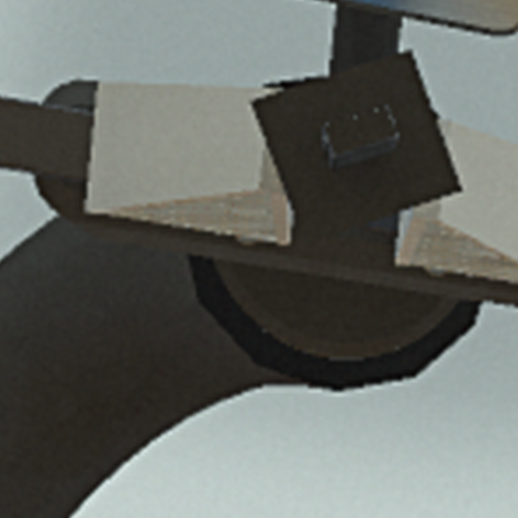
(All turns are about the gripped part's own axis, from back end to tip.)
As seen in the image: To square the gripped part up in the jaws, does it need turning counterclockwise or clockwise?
clockwise
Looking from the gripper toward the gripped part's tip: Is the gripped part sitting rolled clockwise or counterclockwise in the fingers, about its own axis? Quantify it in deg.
clockwise, 28°
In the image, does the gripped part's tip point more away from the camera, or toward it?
toward
